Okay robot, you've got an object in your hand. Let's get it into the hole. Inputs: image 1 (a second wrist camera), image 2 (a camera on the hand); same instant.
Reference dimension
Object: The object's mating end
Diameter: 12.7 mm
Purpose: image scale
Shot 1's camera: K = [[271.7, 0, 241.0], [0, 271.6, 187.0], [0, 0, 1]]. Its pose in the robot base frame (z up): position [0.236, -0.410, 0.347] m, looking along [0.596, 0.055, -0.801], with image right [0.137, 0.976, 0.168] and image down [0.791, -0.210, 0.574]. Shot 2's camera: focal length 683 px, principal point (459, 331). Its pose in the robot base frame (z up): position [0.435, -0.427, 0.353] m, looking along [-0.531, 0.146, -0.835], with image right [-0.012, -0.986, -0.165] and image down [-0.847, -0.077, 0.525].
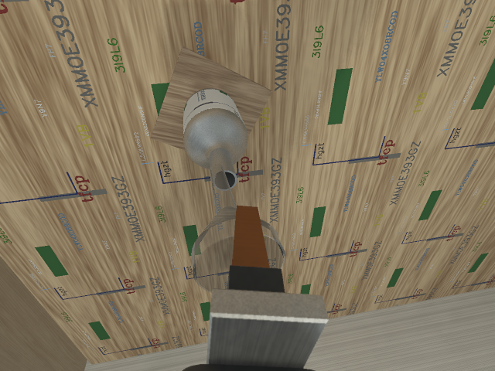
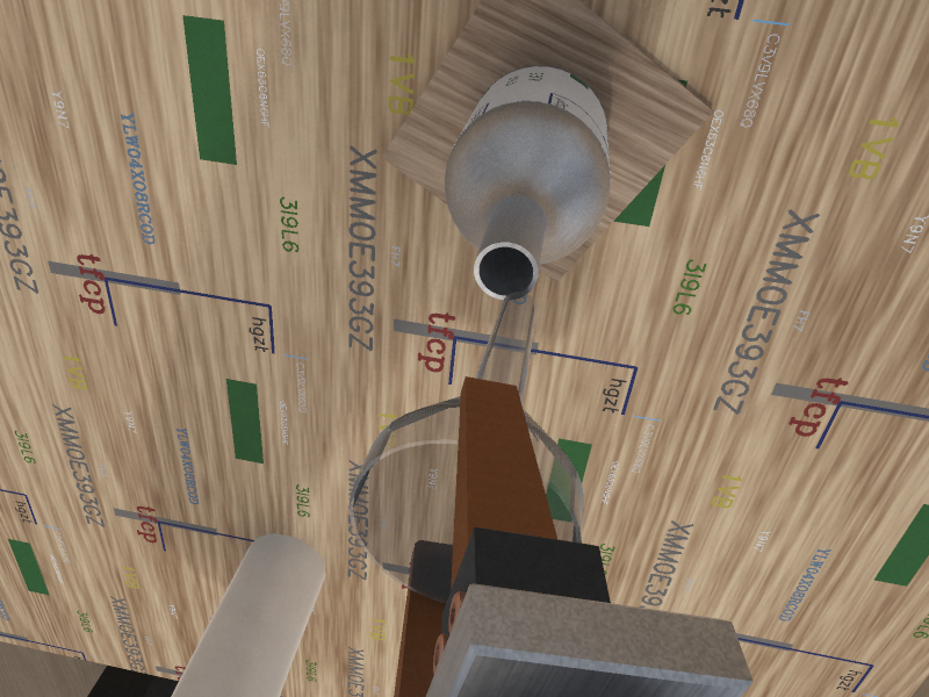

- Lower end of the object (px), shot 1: (216, 169)
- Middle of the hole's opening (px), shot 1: (224, 180)
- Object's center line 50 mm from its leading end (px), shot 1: (228, 216)
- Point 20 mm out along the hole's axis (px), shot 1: (228, 197)
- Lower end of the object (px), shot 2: (519, 307)
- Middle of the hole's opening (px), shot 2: (505, 271)
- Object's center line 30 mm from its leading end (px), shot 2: (504, 365)
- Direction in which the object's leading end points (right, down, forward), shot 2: [0.20, -0.51, 0.84]
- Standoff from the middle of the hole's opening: 0.3 mm
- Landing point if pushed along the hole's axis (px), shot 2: (519, 306)
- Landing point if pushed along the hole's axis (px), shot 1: (216, 169)

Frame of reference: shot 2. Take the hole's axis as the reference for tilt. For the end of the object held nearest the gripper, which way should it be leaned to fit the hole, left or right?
right

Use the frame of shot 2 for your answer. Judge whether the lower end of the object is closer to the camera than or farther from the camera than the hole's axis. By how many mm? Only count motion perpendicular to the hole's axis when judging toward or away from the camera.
Farther, 10.1 mm
